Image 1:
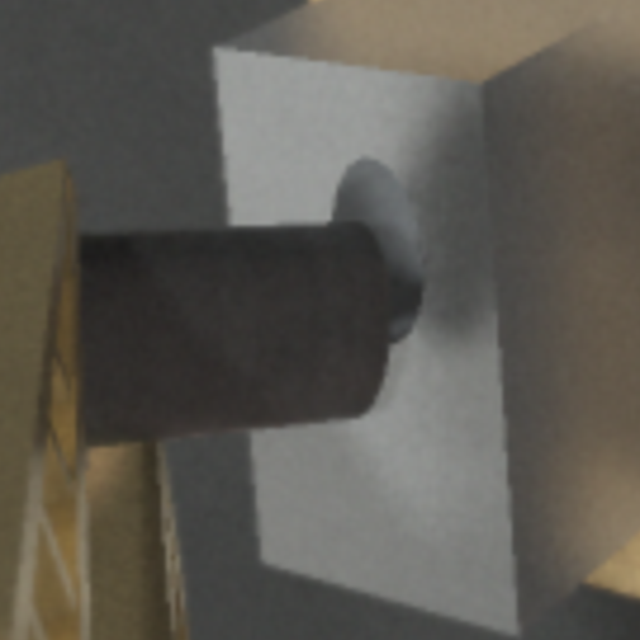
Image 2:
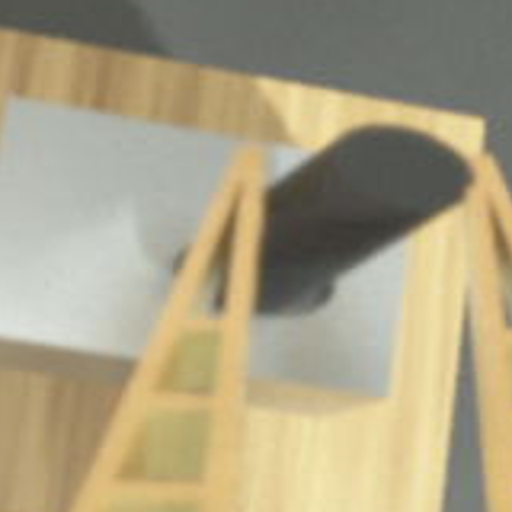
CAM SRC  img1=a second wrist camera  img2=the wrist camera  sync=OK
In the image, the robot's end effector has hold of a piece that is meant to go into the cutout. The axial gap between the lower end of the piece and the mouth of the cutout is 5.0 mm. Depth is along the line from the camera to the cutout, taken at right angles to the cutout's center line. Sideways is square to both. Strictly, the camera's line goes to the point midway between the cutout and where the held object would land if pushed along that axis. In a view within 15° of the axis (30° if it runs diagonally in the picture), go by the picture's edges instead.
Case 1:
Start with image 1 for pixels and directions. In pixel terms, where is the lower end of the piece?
x=354, y=319

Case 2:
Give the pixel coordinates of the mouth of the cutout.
x=377, y=252

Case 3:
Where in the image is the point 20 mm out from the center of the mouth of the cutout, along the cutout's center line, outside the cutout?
x=207, y=355

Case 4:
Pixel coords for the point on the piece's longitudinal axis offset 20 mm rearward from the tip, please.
x=129, y=337

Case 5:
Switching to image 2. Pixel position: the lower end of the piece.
x=240, y=276

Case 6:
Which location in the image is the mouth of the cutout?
x=264, y=276

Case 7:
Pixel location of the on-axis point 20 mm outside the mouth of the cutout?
x=304, y=247

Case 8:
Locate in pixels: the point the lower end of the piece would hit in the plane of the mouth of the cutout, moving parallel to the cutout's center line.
x=232, y=283

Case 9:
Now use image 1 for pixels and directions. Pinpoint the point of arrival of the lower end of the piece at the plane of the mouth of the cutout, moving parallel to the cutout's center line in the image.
x=394, y=294

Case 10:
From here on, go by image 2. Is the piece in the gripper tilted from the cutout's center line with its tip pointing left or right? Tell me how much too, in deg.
left, 17°

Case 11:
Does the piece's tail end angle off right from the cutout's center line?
yes

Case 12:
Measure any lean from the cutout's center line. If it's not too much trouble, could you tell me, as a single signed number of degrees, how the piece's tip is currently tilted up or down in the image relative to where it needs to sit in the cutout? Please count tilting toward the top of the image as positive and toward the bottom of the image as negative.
-10°

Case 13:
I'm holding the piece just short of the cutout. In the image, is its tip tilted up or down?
Down

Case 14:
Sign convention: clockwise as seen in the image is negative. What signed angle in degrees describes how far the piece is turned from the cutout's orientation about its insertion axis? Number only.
5

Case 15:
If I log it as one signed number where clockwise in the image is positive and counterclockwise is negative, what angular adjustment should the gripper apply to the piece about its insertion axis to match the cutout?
5°

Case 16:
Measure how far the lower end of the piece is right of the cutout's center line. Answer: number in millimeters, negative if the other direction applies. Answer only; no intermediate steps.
-3.2

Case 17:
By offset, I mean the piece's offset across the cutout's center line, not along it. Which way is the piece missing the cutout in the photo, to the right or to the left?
It's missing it to the left.
